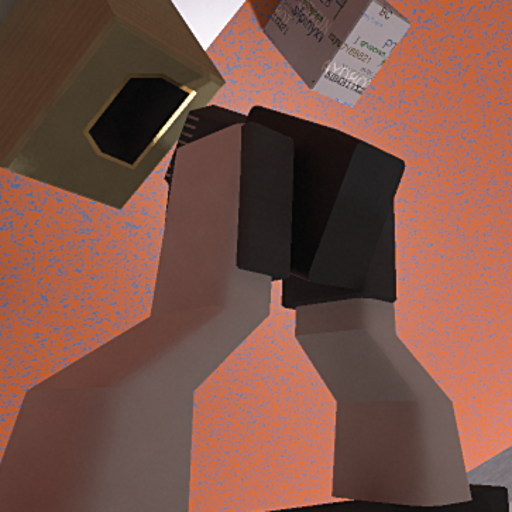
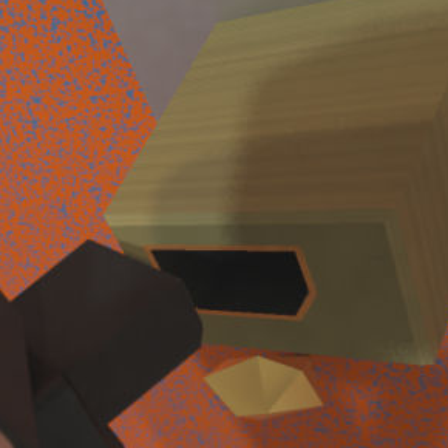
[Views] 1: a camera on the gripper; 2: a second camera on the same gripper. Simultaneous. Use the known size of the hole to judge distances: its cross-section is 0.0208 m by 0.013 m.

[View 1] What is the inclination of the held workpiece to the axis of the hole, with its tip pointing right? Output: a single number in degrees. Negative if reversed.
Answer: -23
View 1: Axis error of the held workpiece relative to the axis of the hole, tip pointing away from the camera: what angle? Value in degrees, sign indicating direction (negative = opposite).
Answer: 10
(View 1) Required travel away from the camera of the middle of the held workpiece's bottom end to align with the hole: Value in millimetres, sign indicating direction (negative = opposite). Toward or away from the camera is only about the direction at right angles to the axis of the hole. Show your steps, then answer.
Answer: View 1: tip at [200, 152], hole at [135, 117]
View 2: tip at [150, 293], hole at [231, 282]
Let g be the gap along the axis, d the offset away from view 1's camera, and s the offset to the right in view 1
s ≈ 8.5 mm
In view 1 it looks 11.3 mm out along the axis: 0.59 g + 0.81 d - 0.04 s = 11.3
In view 2 it looks 5.3 mm out along the axis: 0.81 g - 0.59 d + 0.01 s = 5.3
Solving: g = 11.0 mm, d = 6.3 mm
Answer: -6.3
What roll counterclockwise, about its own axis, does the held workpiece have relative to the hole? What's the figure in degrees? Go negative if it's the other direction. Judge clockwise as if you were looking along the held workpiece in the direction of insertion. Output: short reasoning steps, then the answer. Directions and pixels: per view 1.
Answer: Across its tip, its midline runs from [182, 199] to [217, 106]
Matched to the hole, that would run from [179, 198] to [220, 107]
So it's rolled about 5° counterclockwise
Answer: 5
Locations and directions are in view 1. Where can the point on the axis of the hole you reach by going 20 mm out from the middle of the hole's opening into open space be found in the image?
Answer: [162, 176]
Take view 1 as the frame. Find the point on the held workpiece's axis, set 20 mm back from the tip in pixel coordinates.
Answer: [263, 178]
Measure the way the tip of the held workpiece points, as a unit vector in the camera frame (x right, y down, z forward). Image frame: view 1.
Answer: [-0.73, -0.27, 0.63]
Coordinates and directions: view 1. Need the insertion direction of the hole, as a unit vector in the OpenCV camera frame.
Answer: [-0.46, -0.61, 0.65]
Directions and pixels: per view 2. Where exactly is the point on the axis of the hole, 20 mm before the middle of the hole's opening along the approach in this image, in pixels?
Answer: [175, 396]
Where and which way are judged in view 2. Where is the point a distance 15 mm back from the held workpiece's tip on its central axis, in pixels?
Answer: [62, 364]
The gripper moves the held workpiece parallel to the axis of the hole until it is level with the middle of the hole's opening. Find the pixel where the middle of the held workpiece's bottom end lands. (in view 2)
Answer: [183, 232]
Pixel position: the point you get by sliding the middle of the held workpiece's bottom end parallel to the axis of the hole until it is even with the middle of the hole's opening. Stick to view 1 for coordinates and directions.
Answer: [184, 123]
